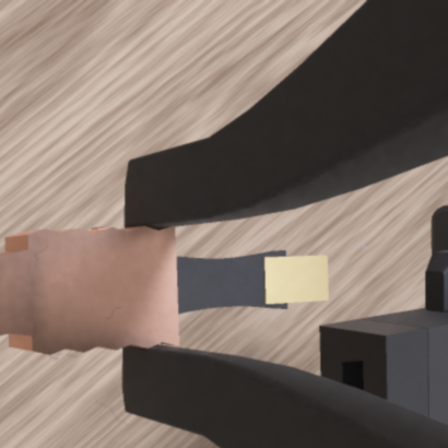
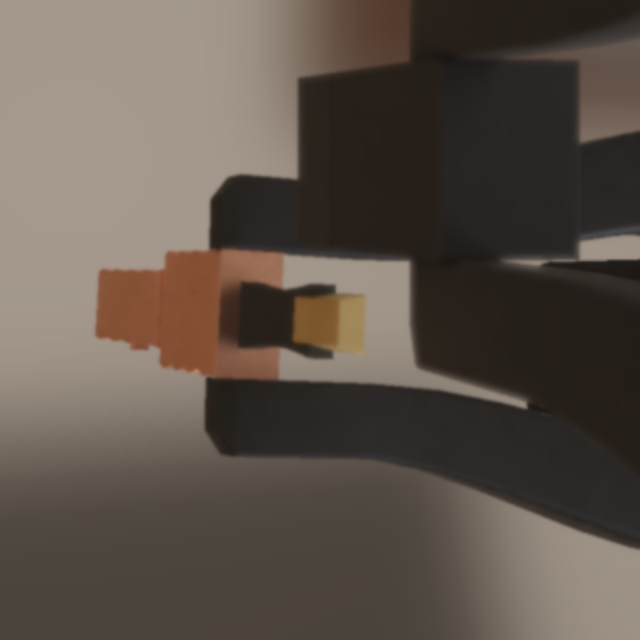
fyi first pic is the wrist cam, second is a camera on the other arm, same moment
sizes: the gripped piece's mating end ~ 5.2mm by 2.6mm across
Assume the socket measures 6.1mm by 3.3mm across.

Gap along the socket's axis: 7.5 mm
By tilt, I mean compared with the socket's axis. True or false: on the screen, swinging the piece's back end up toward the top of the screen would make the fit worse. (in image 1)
True
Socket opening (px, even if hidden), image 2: (357, 160)
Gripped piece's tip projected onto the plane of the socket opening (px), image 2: (390, 333)
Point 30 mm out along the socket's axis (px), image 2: (233, 160)
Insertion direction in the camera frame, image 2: [0.23, 0.00, -0.97]
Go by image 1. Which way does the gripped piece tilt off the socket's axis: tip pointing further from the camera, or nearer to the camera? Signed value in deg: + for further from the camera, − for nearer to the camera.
-2.9
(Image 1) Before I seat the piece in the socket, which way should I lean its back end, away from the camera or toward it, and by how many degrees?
Toward the camera, by 2.9 degrees.
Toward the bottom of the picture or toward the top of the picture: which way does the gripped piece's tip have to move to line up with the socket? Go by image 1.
Down
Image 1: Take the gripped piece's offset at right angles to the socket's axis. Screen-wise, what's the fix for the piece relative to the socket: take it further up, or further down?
Take it further down on the screen.
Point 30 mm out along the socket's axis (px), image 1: (150, 422)
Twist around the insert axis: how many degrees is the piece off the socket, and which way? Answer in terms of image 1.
4.4°, counterclockwise
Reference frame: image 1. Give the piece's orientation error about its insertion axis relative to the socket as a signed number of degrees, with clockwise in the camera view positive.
-4.4°
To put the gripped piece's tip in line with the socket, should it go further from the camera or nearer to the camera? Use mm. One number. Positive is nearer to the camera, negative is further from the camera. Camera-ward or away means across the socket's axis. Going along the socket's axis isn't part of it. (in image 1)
-6.4
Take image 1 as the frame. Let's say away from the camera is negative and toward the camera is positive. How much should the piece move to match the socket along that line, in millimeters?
-6.4 mm
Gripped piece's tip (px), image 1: (320, 277)
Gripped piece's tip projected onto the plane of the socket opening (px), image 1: (368, 270)
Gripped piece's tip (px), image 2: (352, 323)
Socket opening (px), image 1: (352, 382)
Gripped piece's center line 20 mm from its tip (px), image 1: (171, 285)
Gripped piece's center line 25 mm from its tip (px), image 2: (236, 314)
